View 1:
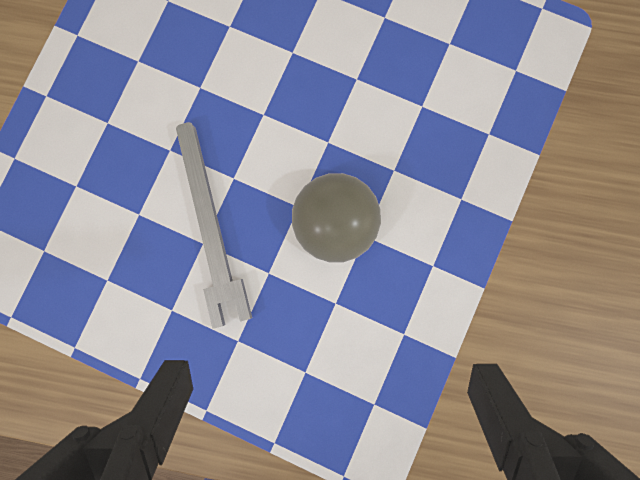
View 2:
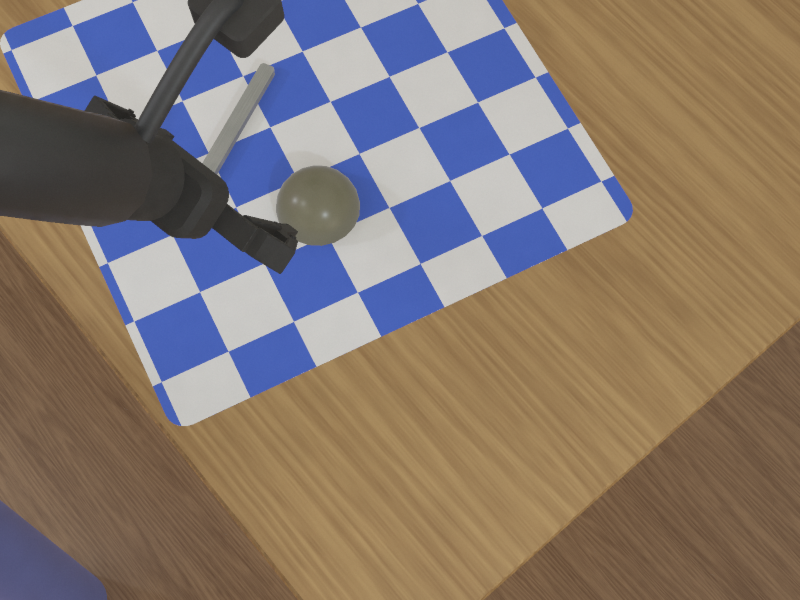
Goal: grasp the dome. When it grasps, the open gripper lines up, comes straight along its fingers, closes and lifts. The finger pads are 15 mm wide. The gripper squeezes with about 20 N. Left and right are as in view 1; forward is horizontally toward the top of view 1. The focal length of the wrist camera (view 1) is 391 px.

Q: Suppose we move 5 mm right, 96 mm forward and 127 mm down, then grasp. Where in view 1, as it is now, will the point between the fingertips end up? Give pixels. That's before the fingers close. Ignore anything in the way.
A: [335, 197]

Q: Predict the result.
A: It slips out of the fingers as they lift.

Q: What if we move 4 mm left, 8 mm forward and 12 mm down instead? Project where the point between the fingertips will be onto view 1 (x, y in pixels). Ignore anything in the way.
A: [320, 349]

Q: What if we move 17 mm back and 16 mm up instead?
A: [329, 439]
